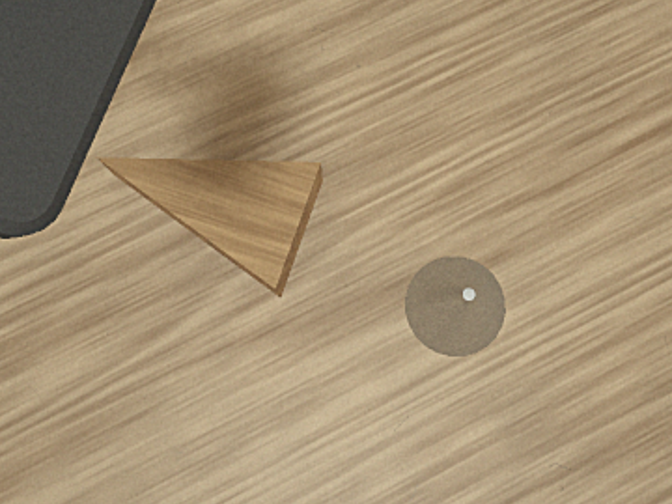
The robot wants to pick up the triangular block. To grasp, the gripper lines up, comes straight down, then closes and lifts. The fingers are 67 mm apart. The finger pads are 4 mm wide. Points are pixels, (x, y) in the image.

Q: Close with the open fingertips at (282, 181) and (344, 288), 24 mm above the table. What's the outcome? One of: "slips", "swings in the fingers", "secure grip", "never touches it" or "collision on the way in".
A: collision on the way in
